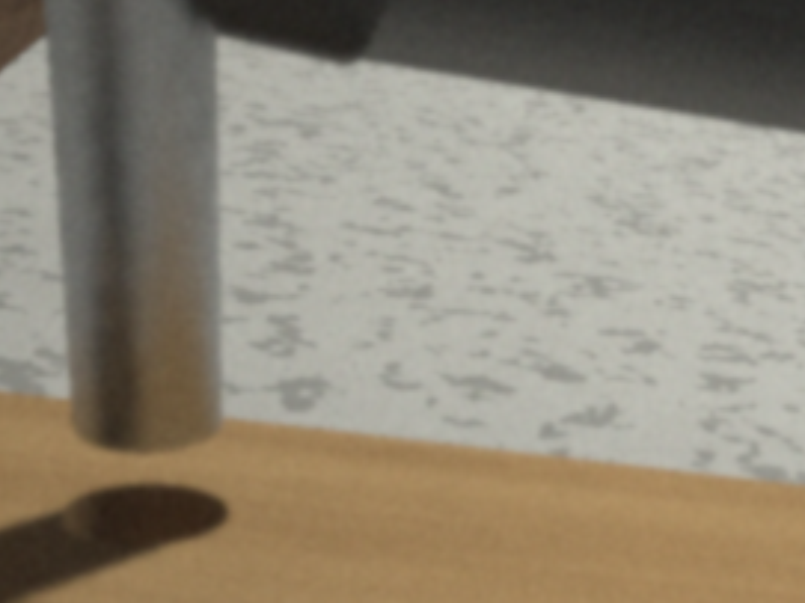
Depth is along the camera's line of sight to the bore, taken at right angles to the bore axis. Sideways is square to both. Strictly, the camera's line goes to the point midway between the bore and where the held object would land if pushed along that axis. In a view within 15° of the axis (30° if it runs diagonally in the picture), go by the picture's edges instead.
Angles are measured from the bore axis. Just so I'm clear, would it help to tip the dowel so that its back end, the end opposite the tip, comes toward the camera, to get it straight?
No
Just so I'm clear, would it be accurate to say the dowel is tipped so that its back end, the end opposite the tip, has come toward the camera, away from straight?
Yes
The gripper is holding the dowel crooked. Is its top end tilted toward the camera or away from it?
toward
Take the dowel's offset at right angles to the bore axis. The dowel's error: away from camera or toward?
Toward the camera.
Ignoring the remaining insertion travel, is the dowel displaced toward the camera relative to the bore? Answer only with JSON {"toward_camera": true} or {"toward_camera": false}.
{"toward_camera": true}
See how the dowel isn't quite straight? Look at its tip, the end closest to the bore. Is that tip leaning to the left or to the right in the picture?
Right
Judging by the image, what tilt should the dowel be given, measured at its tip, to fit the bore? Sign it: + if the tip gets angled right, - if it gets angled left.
-3°
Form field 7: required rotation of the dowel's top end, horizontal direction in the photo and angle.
Right, 3°
